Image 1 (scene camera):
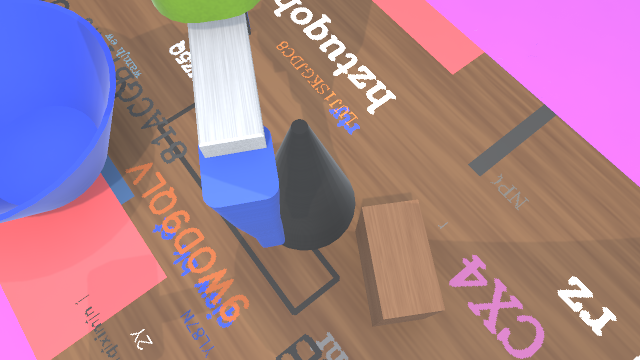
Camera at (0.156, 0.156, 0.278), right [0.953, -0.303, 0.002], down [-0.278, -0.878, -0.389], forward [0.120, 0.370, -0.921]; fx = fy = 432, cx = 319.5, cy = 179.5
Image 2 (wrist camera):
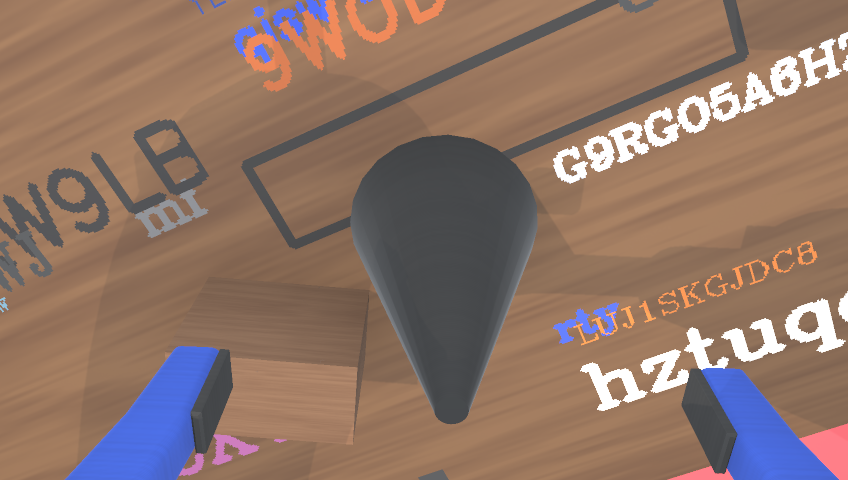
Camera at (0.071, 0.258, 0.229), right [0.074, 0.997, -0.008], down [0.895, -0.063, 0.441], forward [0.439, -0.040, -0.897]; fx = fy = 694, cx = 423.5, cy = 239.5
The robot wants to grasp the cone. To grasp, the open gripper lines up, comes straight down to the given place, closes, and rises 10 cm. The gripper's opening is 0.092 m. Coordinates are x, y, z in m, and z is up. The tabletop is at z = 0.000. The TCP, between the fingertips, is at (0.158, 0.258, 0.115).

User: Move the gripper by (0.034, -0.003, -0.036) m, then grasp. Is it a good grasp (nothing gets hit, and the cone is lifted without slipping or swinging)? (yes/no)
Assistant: no

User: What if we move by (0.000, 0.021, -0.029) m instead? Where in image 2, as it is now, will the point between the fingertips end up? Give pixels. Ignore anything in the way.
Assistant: (542, 297)

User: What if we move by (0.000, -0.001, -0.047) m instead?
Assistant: (448, 267)

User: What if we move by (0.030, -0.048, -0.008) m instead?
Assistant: (260, 471)

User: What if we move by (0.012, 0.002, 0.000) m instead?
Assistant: (471, 420)

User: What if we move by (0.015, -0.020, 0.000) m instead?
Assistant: (367, 437)
